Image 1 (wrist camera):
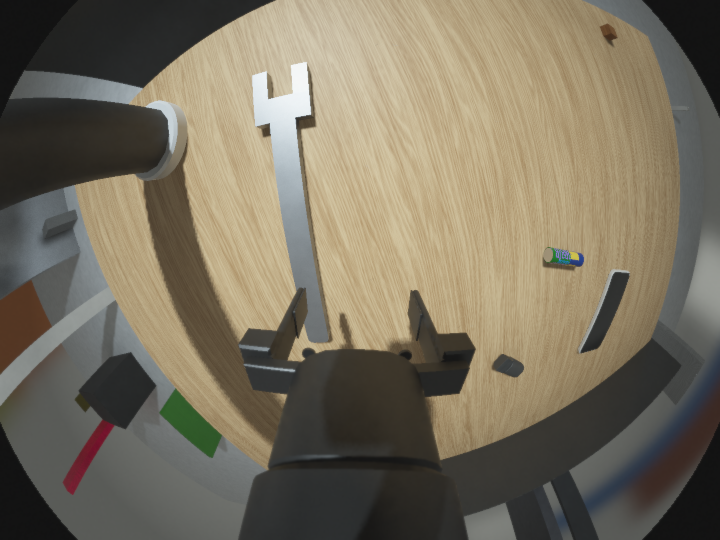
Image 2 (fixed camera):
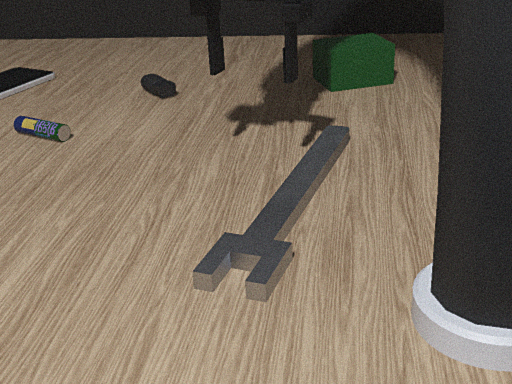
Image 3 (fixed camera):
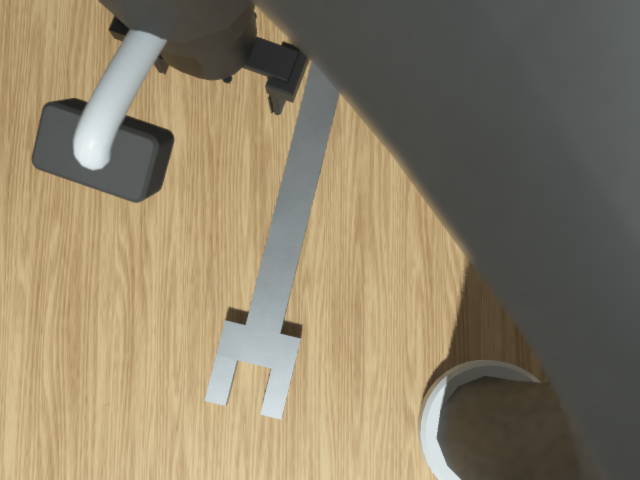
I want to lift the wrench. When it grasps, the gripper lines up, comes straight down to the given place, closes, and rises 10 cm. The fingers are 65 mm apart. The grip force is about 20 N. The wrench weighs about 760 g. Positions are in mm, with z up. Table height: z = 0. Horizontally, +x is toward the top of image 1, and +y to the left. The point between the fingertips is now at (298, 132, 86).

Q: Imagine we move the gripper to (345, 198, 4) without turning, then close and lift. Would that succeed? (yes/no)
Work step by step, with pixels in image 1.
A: Open fingertips: (254, 211) and (321, 210)
Their height above the table: 4 mm
Way in: clear.
The fingers overlap it by 10 mm from their tips.
Width at the pads: 23 mm
Once gripped, the pads press on it head-on.
Weight: about 760 g
Center of mass: (293, 199), 11 mm horizontally from the middle of where it's gripped
The pads can hold that.
Answer: yes

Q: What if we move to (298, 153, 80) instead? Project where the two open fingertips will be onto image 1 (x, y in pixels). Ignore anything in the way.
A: (279, 294) and (375, 297)

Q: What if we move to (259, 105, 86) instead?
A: (350, 348) and (439, 347)

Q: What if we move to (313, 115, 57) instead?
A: (336, 262) and (425, 264)

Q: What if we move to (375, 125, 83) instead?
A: (311, 172) and (428, 176)
